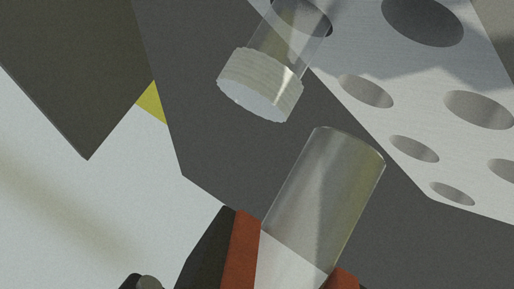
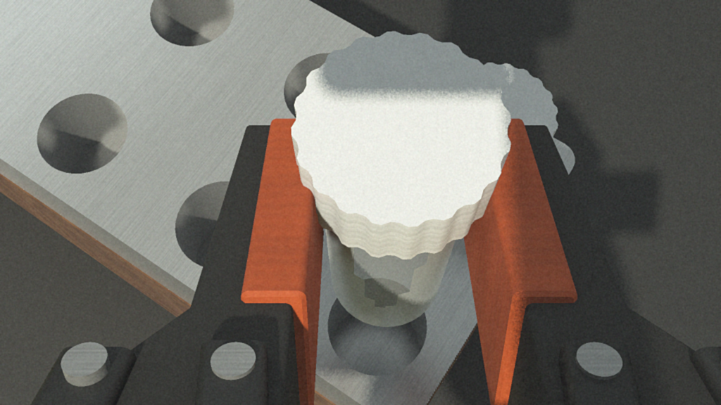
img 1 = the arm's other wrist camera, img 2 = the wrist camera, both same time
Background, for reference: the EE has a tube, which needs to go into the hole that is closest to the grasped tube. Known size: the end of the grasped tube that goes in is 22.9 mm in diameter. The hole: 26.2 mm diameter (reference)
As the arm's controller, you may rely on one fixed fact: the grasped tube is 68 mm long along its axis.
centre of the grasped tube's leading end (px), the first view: [350, 145]
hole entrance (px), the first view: [421, 21]
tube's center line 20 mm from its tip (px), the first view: [317, 206]
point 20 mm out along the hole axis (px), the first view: [391, 76]
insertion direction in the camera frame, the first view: [0.49, -0.85, 0.19]
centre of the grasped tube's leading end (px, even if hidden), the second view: [385, 274]
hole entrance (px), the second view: [377, 325]
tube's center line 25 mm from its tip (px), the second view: [389, 234]
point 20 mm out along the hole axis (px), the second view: [378, 306]
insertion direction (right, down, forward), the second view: [0.00, 0.38, 0.93]
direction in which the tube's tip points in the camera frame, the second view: [0.00, 0.38, 0.93]
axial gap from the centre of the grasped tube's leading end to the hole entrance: 4.44 cm
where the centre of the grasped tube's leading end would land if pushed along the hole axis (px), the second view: [380, 323]
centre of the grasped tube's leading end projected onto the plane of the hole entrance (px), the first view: [417, 20]
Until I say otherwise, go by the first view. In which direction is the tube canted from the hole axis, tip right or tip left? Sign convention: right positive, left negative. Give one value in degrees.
0
